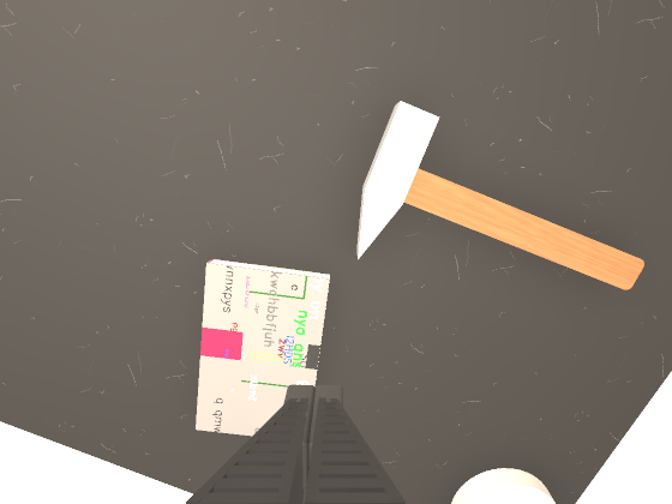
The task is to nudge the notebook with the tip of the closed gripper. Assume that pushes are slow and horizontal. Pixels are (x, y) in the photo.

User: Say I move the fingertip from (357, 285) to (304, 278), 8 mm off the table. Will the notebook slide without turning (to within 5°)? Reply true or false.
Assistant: false
